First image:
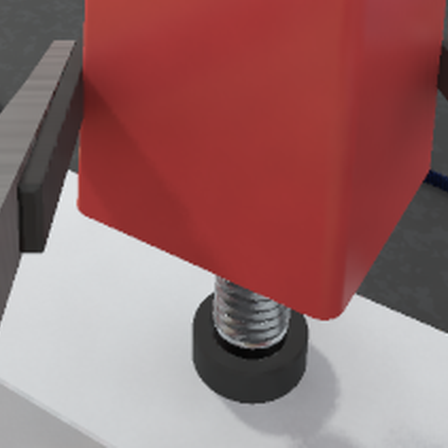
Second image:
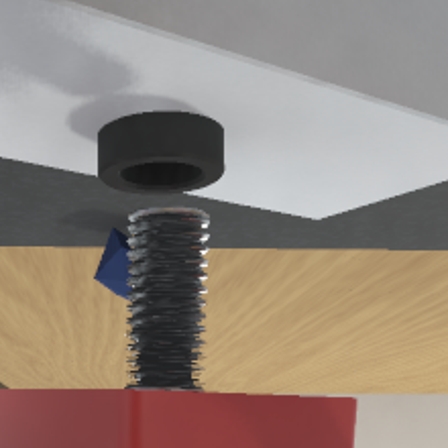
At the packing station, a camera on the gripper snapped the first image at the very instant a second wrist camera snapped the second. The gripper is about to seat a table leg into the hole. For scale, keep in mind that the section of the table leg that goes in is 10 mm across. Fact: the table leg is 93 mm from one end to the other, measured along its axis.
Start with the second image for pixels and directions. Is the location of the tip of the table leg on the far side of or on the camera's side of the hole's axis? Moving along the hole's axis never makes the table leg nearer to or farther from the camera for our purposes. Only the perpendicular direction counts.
Camera's side
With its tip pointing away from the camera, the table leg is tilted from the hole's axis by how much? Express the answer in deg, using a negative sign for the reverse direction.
-3
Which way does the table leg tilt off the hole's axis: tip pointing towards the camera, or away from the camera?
Towards
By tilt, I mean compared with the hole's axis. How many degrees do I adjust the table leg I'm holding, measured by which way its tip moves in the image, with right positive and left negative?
-2°
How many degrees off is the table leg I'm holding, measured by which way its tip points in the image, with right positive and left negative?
2°
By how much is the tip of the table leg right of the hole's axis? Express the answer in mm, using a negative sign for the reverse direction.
1.0
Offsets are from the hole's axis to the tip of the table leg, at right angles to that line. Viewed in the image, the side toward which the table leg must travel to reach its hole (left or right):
Left
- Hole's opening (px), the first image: x=250, y=325
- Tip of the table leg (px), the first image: x=250, y=321
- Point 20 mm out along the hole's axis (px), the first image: x=255, y=212
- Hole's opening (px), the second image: x=160, y=176
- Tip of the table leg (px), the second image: x=168, y=214
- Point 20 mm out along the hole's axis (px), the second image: x=161, y=333
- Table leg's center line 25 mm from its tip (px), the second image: x=163, y=421
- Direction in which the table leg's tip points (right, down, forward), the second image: [0.03, -1.00, 0.02]
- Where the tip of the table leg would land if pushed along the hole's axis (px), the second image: x=168, y=163
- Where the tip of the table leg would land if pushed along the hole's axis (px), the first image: x=249, y=355
